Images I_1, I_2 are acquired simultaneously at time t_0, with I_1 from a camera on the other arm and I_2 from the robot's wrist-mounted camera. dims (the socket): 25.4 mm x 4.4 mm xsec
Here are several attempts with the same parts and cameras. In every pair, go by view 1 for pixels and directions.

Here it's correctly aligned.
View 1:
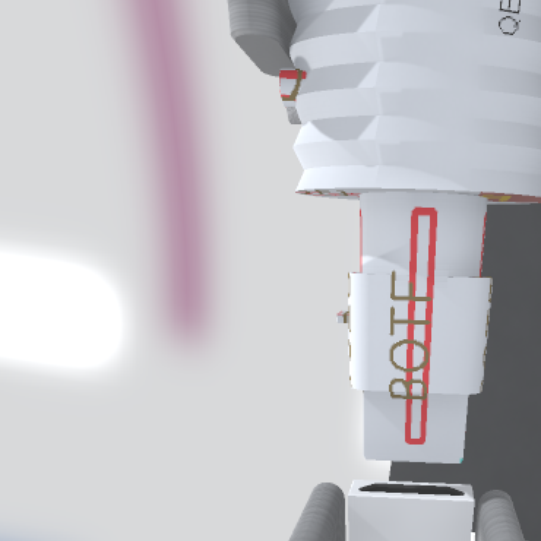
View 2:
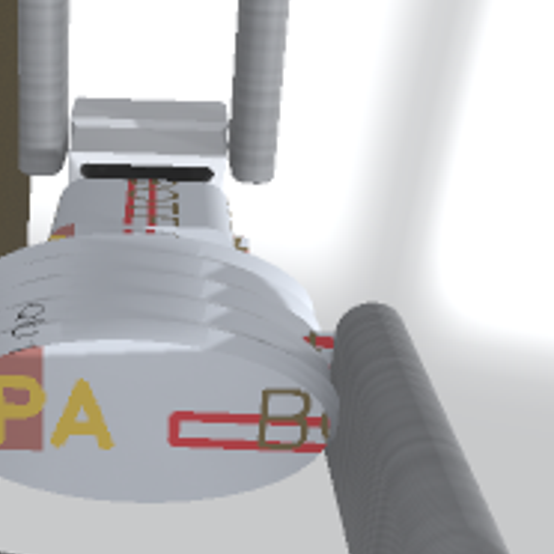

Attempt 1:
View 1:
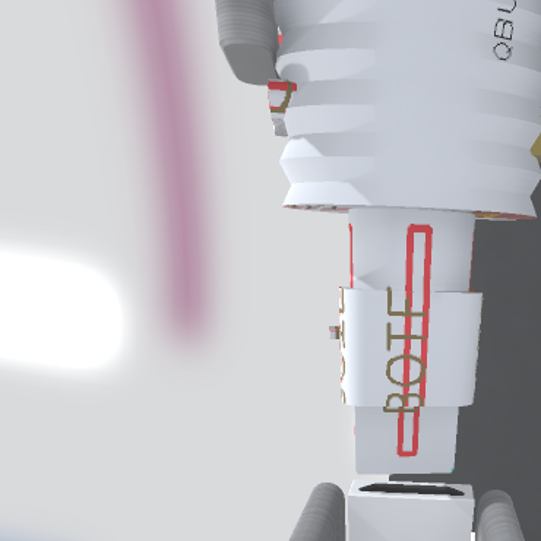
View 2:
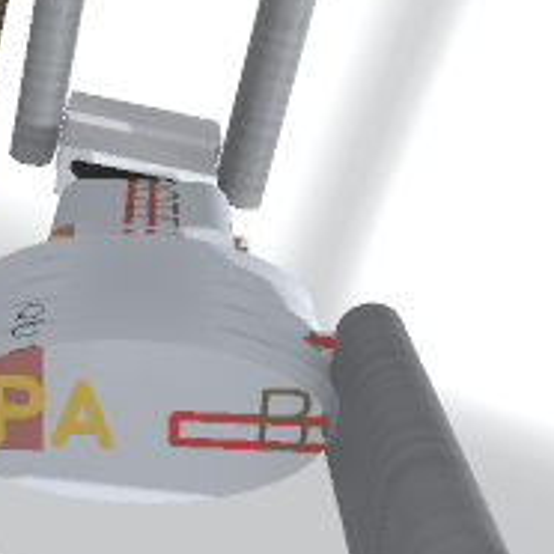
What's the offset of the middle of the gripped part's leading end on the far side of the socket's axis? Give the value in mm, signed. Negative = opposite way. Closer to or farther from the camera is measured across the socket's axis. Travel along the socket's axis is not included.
-0.9
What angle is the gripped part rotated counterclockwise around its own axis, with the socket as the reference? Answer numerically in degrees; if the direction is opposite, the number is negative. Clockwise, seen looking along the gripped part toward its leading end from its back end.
10
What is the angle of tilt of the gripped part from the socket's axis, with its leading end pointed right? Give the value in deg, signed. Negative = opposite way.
0
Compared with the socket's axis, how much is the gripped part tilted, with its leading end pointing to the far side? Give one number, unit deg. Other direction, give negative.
0

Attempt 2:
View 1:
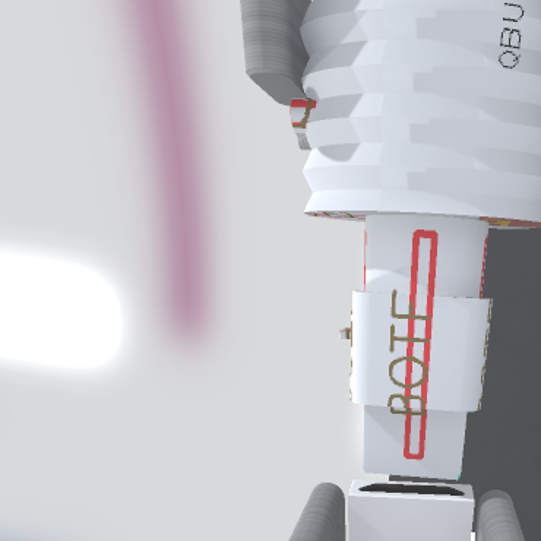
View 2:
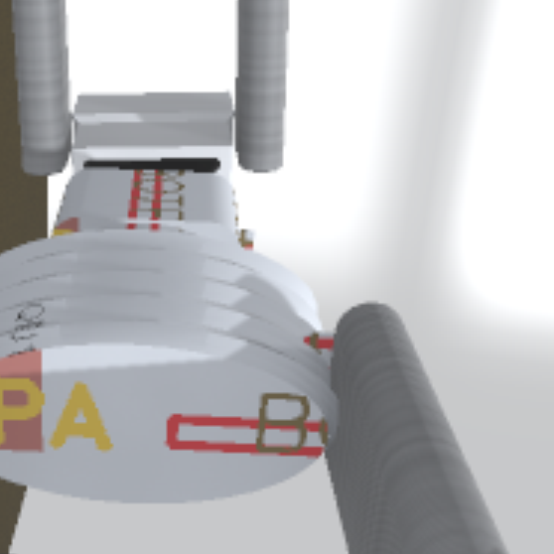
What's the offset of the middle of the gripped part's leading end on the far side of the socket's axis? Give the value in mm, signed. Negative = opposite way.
0.0
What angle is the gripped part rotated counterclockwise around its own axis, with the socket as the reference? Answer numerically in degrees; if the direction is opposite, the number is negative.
-3
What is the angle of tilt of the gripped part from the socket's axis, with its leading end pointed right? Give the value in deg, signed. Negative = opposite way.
-1
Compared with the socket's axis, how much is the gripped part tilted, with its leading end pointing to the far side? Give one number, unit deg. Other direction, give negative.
-2
